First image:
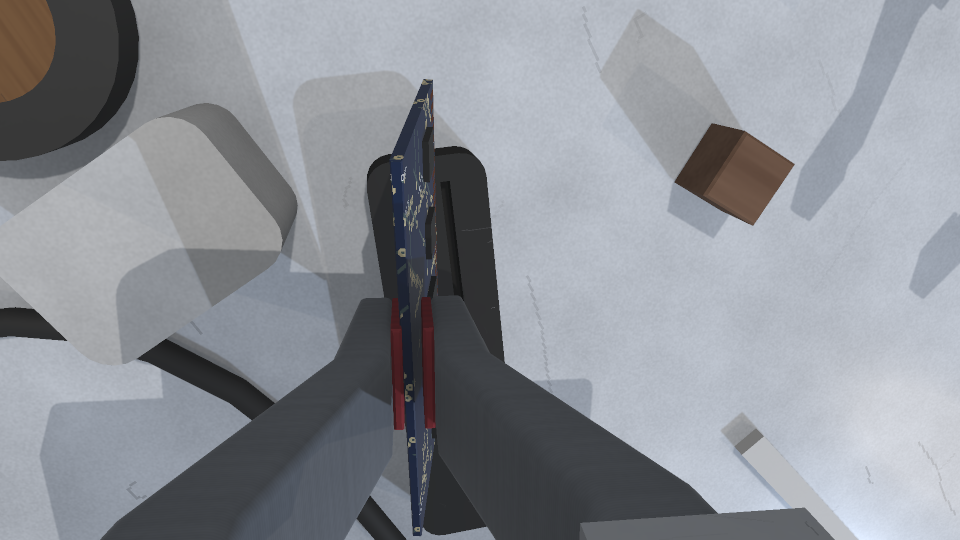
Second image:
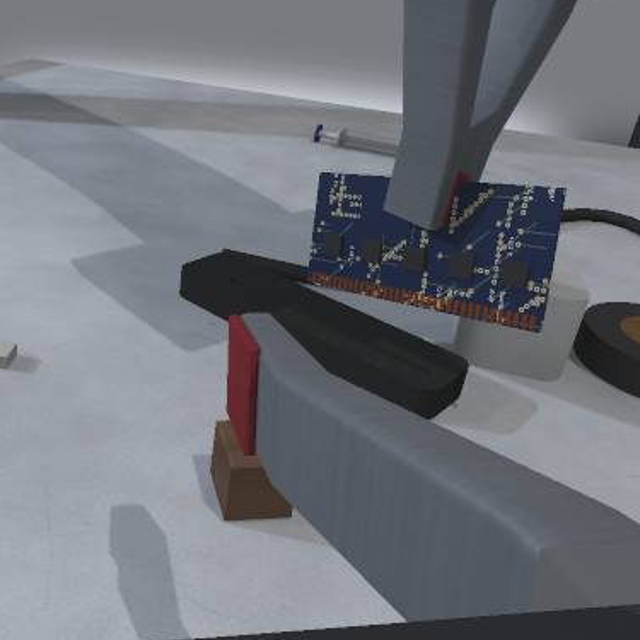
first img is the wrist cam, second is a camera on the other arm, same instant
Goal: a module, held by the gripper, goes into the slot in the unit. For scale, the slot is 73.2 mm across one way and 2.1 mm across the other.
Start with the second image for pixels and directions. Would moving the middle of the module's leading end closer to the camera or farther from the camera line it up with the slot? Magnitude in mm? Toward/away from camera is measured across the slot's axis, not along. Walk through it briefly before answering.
The second image: leading end at (408, 304), slot at (320, 321)
The first image: leading end at (433, 264), slot at (463, 337)
Let g be the gap along the axis, d the offset away from the second image's camera, and s the offset to the right in the second image
s ≈ 23.5 mm
In the second image it looks 9.3 mm out along the axis: 0.89 g + 0.46 d - 0.03 s = 9.3
In the first image it looks -1.3 mm across the axis (right is positive): -0.96 d - 0.3 s = -1.3
Solving: g = 14.3 mm, d = -6.0 mm
Answer: farther, 6.0 mm

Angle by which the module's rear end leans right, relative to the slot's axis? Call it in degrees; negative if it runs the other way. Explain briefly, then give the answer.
Leading end at (408, 304)
20 mm back along its center line: (418, 234)
If it were straight, that would be at (424, 239)
The difference has a component of 6.0 px left
At about 3.84 px/mm, that's 6.0 / 3.84 = 1.6 mm
Its rear end leans asin(1.6 / 20) = 5° that way, so its leading end points right
Answer: -5

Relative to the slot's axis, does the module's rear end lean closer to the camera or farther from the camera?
farther

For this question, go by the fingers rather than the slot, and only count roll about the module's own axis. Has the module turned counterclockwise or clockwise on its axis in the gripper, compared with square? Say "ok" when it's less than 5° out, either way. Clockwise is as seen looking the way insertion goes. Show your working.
Across its leading end, its midline runs from (312, 283) to (534, 331)
Square in the fingers, that would run from (313, 283) to (533, 332)
So it's rolled about 1° counterclockwise
Answer: ok

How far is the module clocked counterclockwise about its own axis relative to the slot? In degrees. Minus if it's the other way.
-6
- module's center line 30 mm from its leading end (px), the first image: (413, 363)
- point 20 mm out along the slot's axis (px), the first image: (477, 378)
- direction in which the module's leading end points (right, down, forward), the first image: [0.05, -0.53, 0.85]
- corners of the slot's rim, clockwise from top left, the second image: (231, 280), (235, 279), (428, 370), (424, 373)
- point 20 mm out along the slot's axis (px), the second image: (331, 261)
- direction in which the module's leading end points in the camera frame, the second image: [-0.09, 0.98, 0.15]
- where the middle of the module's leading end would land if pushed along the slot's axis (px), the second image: (398, 347)
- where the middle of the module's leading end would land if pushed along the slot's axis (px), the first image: (427, 243)
